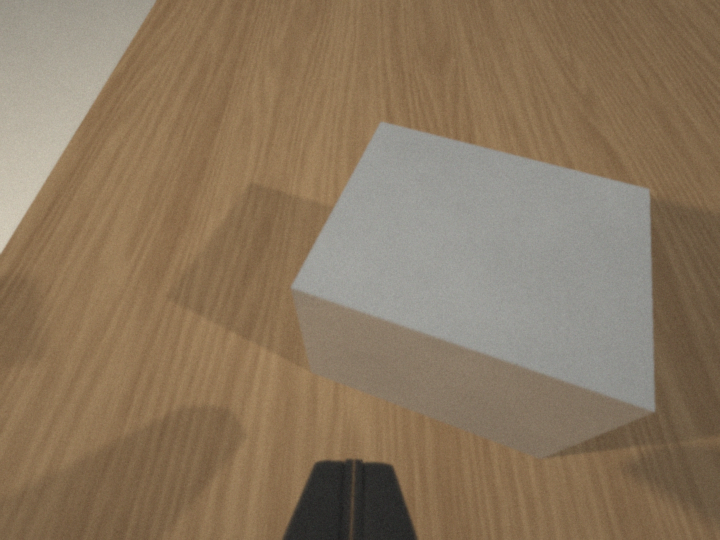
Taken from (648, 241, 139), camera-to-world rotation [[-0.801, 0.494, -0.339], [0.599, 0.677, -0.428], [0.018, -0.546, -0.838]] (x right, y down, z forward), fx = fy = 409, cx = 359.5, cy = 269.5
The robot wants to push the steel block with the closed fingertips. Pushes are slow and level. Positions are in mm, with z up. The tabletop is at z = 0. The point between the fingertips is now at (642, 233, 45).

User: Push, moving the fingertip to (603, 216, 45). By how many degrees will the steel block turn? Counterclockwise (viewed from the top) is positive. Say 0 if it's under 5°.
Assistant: 0

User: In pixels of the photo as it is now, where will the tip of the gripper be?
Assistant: (436, 316)

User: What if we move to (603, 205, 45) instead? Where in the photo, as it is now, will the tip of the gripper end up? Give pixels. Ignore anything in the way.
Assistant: (409, 287)

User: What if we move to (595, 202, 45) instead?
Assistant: (425, 266)

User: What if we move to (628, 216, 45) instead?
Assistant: (361, 373)

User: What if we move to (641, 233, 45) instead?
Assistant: (356, 472)
